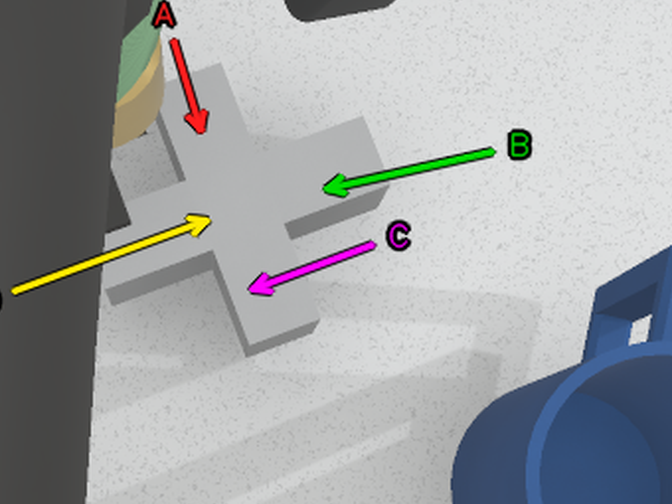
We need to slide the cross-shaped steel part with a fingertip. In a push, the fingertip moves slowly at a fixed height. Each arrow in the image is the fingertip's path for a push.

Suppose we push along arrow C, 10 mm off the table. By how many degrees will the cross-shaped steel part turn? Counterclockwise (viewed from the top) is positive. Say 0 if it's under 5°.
-18

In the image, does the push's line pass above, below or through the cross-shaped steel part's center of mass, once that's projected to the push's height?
Below it

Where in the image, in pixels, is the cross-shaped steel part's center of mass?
(233, 213)

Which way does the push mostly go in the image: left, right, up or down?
left

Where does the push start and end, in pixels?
From (372, 245) to (252, 289)
